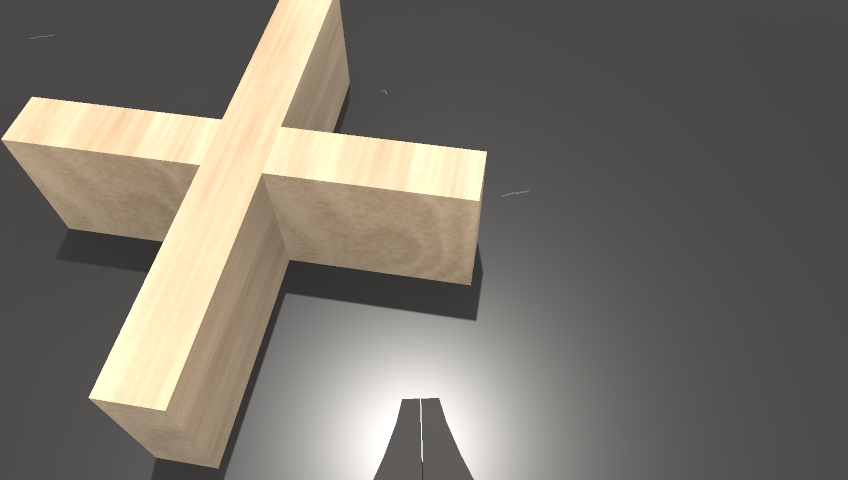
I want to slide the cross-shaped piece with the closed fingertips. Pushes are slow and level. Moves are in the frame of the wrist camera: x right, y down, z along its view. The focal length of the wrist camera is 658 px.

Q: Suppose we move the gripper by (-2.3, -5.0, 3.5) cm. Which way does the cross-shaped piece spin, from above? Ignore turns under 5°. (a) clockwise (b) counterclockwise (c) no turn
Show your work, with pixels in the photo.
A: The push goes from (421, 424) to (331, 187).
In the photo, it goes mostly up.
The center of mass is at (257, 193). Projected to the push's height, it's at (258, 197).
The push's line passes right of the center of mass.
Pushing up, right of the center of mass, turns it counterclockwise.
Answer: b

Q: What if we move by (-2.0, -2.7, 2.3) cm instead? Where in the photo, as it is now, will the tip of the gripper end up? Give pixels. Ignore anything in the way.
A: (336, 280)
